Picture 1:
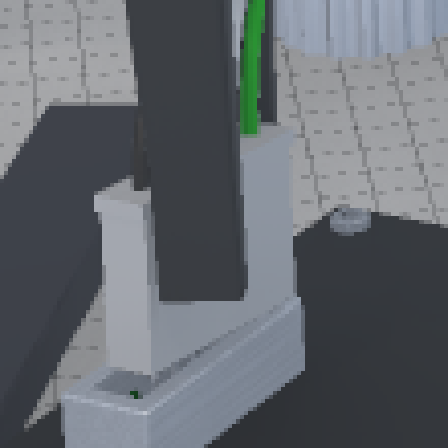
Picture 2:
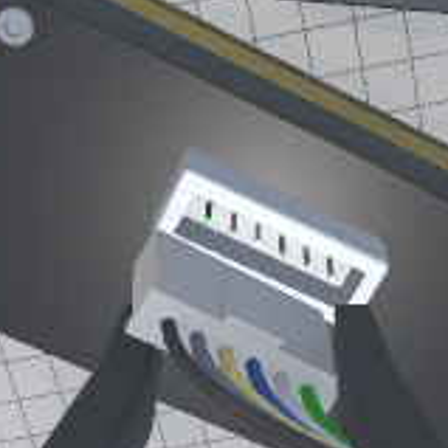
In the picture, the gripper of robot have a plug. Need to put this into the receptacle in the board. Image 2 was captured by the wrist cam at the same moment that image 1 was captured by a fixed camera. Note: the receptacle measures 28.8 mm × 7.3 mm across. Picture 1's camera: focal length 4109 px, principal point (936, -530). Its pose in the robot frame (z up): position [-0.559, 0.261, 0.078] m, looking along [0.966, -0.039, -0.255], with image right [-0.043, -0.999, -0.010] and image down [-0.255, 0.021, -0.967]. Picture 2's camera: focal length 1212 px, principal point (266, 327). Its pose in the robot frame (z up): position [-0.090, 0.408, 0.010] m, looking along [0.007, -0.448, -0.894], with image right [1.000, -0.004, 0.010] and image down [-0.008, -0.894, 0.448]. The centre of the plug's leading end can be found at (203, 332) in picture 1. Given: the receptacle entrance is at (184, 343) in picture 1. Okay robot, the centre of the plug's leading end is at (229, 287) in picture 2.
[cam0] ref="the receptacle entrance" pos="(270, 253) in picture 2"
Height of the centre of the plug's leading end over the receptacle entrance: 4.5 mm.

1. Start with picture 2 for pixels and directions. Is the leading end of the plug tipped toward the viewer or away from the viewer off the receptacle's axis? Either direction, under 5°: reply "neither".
neither

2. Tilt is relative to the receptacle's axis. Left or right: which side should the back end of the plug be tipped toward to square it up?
Left

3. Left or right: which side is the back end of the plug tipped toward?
Right

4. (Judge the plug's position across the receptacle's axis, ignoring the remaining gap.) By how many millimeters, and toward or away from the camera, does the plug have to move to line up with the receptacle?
3.5 mm toward the camera.

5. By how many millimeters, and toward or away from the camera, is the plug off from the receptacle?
3.5 mm away from the camera.

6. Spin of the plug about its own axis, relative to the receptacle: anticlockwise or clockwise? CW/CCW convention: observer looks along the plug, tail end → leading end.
clockwise

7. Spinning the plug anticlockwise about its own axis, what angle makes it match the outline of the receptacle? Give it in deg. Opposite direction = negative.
+3

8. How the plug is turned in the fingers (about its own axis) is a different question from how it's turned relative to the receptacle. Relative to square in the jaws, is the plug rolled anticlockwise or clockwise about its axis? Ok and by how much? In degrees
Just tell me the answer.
30° clockwise

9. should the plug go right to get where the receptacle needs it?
yes

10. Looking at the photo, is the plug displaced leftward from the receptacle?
Yes
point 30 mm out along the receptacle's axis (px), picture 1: (170, 120)
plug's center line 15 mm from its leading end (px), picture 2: (235, 333)
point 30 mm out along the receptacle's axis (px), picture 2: (273, 346)
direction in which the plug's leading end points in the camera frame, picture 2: [-0.08, -0.45, 0.89]
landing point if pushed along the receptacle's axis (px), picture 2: (229, 274)
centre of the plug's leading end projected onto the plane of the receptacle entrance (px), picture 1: (205, 366)
